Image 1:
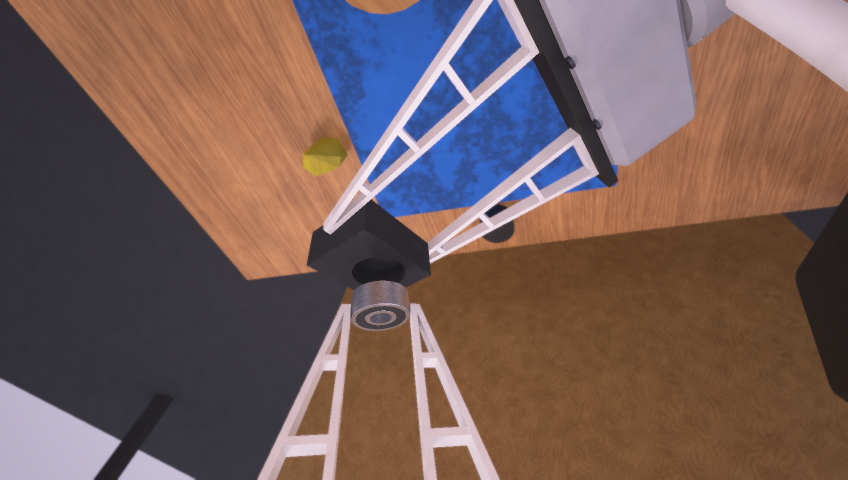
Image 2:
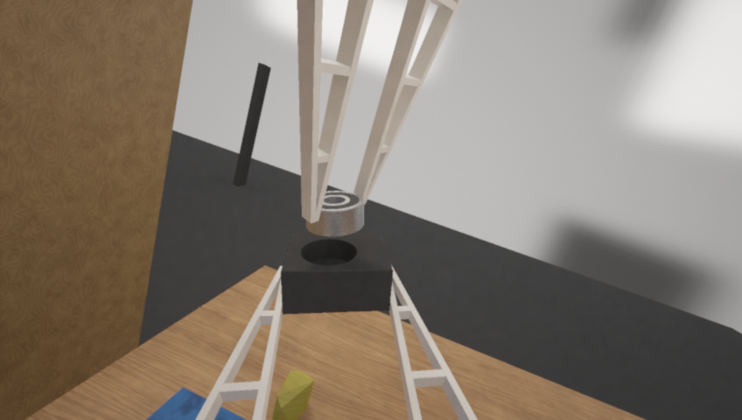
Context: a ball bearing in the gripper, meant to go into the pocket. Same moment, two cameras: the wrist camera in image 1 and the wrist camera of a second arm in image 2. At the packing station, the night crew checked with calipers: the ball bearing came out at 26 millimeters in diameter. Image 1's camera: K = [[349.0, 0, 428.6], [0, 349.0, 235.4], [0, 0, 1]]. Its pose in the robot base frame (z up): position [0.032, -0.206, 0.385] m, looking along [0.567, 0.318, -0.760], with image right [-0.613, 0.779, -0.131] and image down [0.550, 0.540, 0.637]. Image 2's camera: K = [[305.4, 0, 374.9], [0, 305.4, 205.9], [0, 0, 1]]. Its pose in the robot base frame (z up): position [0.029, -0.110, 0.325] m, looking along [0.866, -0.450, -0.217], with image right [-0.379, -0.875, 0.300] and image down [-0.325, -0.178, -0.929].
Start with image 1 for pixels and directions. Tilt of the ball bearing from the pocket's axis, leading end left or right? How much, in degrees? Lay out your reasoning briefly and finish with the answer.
Leading end at (379, 295)
10 mm back along its center line: (380, 315)
If it were straight, that would be at (379, 315)
The difference has a component of 1.3 px right
At about 2.26 px/mm, that's 1.3 / 2.26 = 0.6 mm
Its back end leans asin(0.6 / 10) = 3° that way, so its leading end points left
Answer: Left, 3°
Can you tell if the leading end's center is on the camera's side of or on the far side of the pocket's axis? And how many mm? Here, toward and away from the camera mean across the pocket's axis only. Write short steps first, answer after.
Image 1: leading end at (379, 295), pocket at (379, 273)
Image 2: leading end at (335, 223), pocket at (329, 251)
Let g be the gap along the axis, d the offset away from image 1's camera, and s the offset to the right in image 1
s ≈ 0.5 mm
In image 1 it looks 10.5 mm out along the axis: 0.82 g + 0.57 d = 10.5
In image 2 it looks 2.6 mm across the axis (right is positive): -0.72 d - 0.7 s = 2.6
Solving: g = 15.7 mm, d = -4.1 mm
Answer: Camera's side, 4.1 mm
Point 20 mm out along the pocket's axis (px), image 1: (378, 308)
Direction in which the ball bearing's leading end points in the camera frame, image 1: [-0.13, -0.77, 0.63]
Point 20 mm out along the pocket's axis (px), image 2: (329, 212)
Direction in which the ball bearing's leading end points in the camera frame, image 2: [-0.01, 0.93, 0.36]
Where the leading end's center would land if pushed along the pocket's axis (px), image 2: (334, 254)
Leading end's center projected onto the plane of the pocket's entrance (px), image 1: (380, 268)
